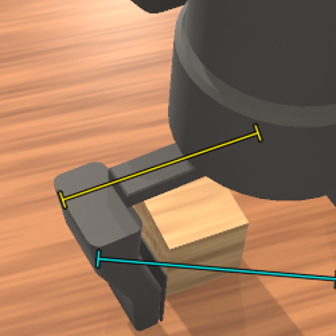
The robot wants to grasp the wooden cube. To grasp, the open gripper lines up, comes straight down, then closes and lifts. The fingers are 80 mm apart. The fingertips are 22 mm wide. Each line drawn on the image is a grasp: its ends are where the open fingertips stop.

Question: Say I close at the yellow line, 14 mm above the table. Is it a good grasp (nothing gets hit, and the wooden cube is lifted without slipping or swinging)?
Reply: No.
